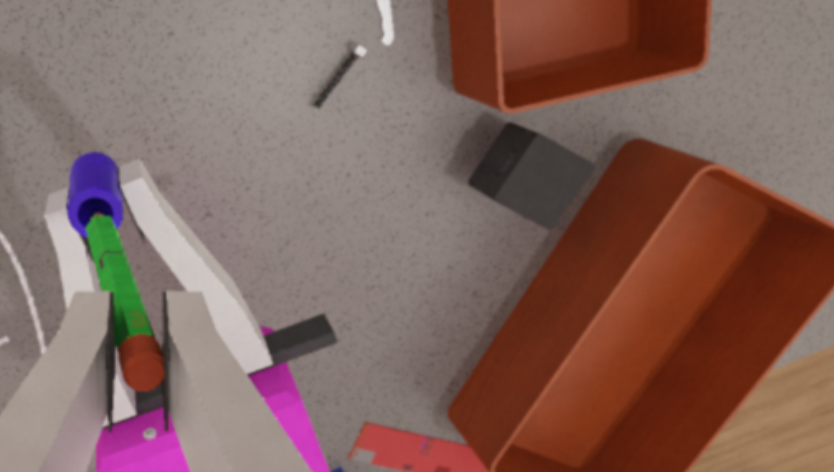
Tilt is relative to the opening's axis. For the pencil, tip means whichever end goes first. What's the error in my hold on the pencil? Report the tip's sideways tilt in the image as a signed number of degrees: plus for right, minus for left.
-6°
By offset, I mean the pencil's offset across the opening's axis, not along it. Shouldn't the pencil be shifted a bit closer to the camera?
No
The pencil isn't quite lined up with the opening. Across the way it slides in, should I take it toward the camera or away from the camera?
away
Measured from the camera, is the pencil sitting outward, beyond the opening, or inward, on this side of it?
Inward
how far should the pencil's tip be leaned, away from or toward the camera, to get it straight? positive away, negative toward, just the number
-3°
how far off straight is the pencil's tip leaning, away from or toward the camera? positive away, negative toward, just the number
+3°
